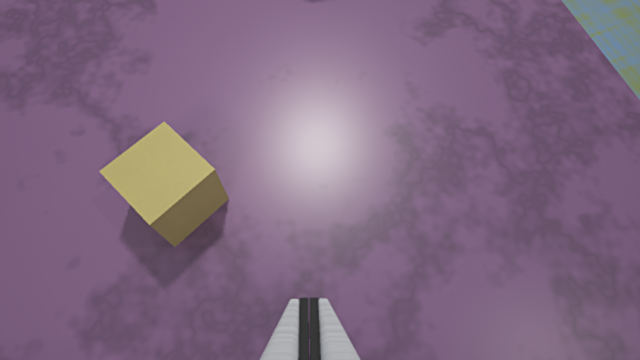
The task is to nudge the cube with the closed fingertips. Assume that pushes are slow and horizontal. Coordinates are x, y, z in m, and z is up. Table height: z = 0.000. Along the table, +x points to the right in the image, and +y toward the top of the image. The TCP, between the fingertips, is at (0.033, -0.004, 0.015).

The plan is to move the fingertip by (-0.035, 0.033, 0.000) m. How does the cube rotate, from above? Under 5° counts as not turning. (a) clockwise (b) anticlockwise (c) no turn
c

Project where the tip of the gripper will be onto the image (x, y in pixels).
(183, 198)
